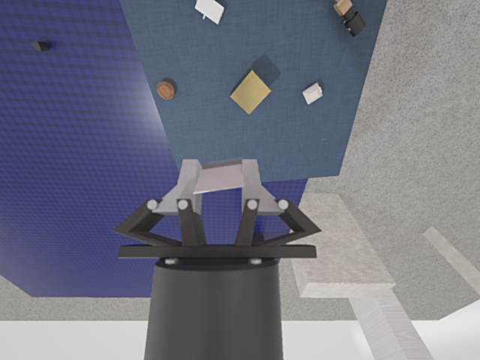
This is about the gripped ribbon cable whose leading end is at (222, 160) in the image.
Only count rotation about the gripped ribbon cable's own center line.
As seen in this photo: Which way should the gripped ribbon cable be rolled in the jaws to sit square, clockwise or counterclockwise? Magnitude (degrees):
clockwise, 9 degrees
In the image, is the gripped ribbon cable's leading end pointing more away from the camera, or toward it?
away
